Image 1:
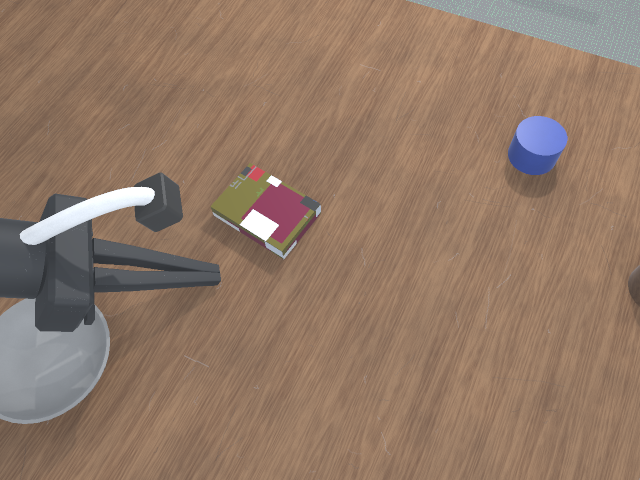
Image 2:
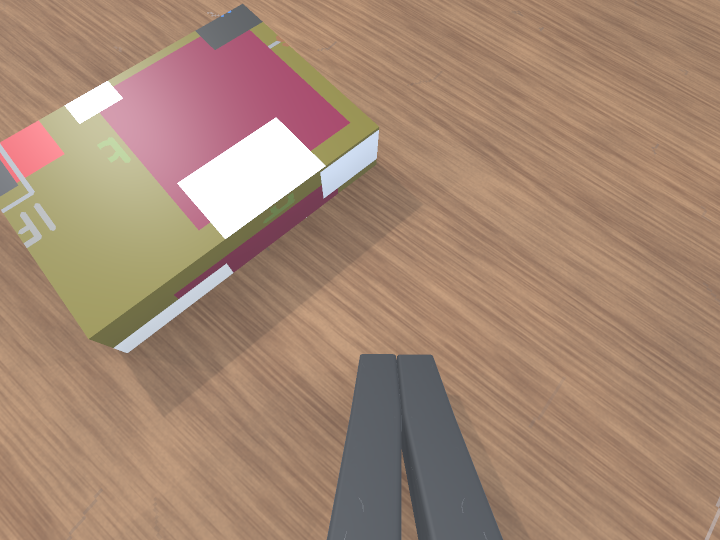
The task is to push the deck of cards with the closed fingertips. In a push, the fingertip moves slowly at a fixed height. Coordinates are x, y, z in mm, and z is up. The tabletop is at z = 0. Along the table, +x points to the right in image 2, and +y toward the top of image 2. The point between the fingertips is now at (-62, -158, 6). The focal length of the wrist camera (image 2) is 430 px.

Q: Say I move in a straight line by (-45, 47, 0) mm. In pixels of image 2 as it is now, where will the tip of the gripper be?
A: (233, 202)

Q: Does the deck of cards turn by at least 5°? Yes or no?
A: No

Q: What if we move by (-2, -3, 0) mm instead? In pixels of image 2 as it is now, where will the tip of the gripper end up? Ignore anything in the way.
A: (386, 379)

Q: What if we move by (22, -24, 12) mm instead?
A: (512, 480)

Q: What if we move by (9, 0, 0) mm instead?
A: (429, 369)
